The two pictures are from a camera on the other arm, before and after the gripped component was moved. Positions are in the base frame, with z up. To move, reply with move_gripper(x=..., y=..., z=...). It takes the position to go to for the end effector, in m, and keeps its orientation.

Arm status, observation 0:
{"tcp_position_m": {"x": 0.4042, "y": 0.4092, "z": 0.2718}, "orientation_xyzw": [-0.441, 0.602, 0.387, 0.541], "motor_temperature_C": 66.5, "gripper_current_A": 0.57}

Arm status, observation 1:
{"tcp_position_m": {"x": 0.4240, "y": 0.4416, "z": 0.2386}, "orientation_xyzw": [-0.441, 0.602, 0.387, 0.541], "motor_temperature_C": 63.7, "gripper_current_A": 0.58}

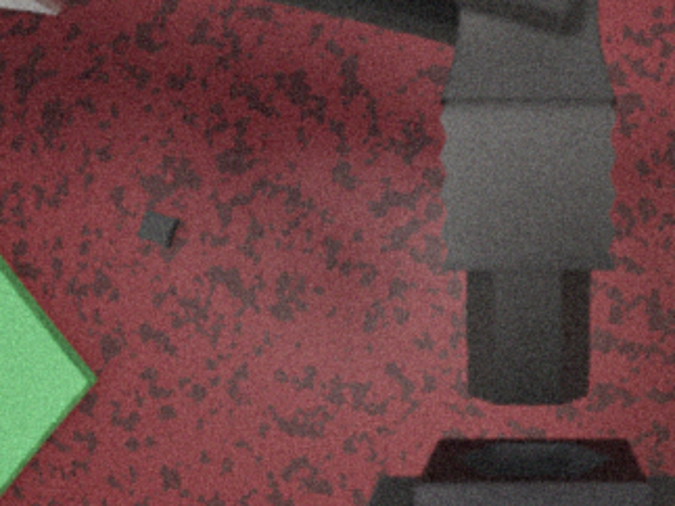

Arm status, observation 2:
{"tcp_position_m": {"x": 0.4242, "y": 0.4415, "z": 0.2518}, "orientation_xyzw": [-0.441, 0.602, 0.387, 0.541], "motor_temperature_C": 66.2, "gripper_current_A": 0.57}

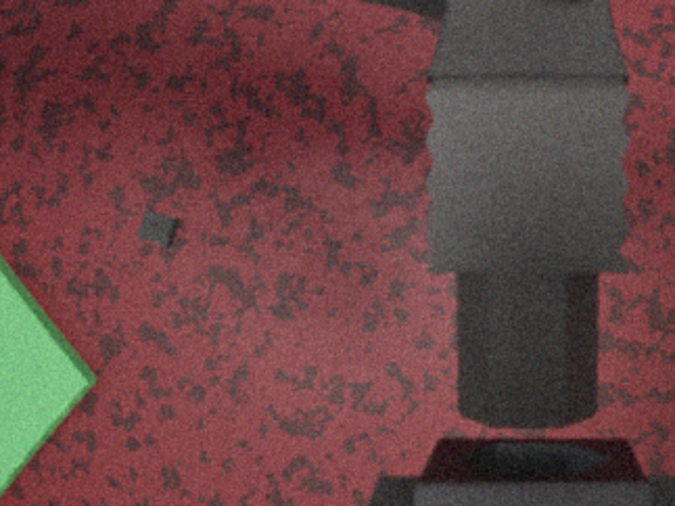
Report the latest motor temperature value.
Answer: 66.2 C
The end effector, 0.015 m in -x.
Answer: move_gripper(x=0.4092, y=0.4415, z=0.2518)
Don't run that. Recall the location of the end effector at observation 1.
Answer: {"x": 0.4240, "y": 0.4416, "z": 0.2386}
